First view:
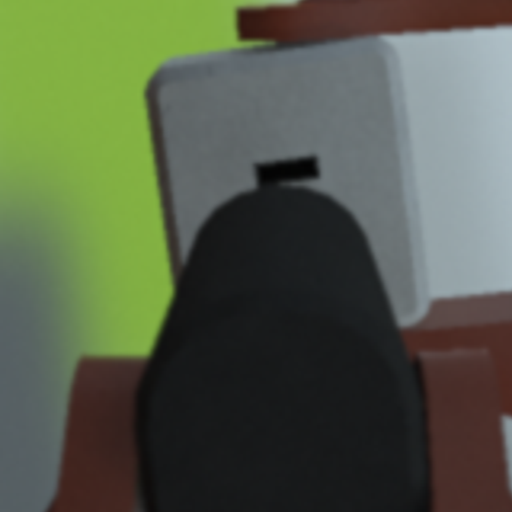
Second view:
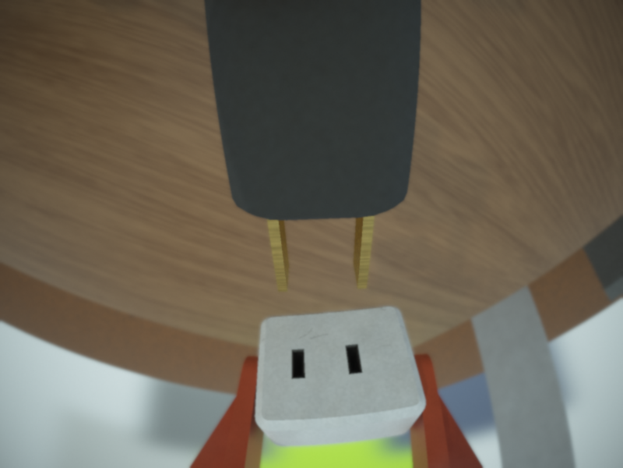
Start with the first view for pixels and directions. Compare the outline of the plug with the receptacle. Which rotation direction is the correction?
Counterclockwise

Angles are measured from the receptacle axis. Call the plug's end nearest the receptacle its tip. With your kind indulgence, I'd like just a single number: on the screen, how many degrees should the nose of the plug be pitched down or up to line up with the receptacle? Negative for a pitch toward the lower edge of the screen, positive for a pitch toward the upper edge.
+2°

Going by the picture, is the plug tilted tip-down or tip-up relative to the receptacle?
tip-down

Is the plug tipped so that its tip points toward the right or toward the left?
Its tip points toward the right.

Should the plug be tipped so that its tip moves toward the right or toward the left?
Its tip should move toward the left.

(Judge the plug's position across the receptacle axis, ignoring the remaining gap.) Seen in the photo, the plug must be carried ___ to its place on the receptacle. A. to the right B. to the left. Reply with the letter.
A

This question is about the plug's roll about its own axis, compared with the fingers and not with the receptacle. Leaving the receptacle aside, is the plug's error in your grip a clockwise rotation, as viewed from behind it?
No

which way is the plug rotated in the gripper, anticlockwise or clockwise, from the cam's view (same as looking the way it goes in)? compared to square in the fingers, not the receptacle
anticlockwise

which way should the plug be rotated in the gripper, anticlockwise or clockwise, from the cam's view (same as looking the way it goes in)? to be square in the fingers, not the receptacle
clockwise
